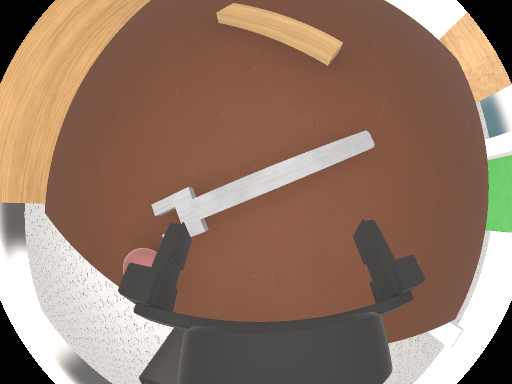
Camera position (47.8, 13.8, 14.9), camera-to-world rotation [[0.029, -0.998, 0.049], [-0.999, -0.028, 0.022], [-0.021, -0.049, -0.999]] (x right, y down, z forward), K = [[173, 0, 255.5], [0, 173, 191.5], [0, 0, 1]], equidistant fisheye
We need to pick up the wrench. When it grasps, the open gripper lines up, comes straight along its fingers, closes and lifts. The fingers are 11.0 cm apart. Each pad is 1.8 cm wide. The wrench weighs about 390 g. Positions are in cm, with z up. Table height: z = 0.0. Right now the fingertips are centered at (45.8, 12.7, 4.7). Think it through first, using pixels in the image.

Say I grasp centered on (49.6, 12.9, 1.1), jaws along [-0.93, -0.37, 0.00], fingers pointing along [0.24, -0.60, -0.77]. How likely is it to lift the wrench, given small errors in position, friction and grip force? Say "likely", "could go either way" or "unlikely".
Open fingertips: (248, 119) and (294, 241)
Their height above the table: 1.1 cm
Way in: clear.
The fingers overlap it by 0.7 cm from their tips.
Width at the pads: 1.8 cm
Once gripped, the pads press on it head-on.
Weight: about 390 g
Center of mass: (260, 183)
The pads can hold that.
Answer: likely
